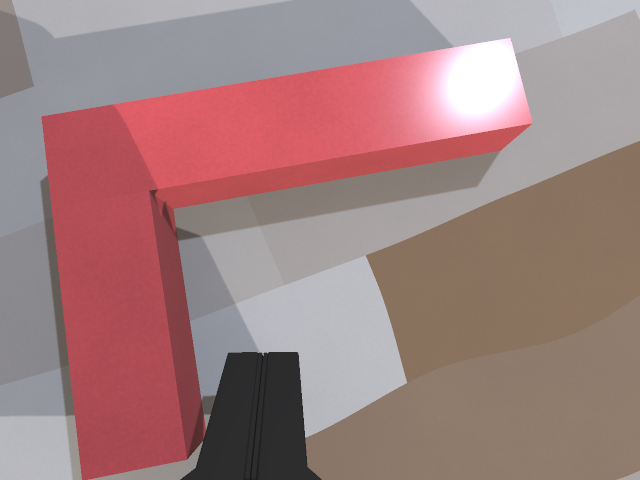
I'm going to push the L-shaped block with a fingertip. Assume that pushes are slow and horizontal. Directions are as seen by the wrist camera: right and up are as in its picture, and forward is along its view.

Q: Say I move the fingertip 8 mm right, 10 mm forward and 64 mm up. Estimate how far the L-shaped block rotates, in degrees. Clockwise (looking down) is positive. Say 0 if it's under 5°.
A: -6

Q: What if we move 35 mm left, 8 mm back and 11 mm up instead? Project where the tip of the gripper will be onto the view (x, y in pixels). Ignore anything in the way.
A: (90, 342)

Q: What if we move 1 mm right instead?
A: (269, 385)
